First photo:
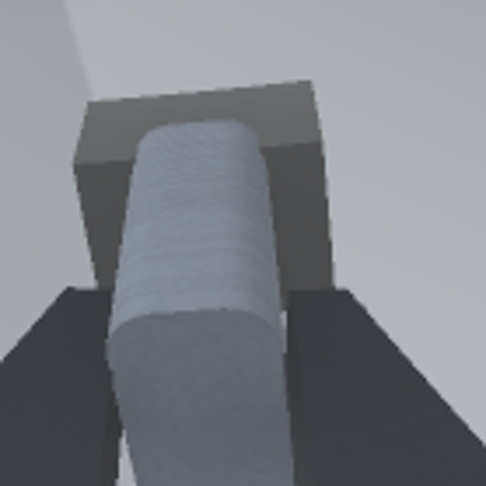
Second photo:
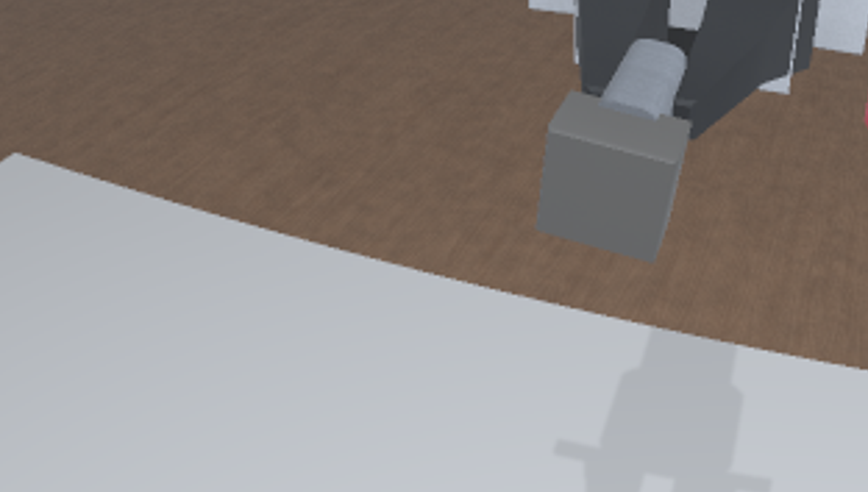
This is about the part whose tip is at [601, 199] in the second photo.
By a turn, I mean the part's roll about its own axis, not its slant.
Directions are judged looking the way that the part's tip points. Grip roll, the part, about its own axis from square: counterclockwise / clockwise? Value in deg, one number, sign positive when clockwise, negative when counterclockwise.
-7
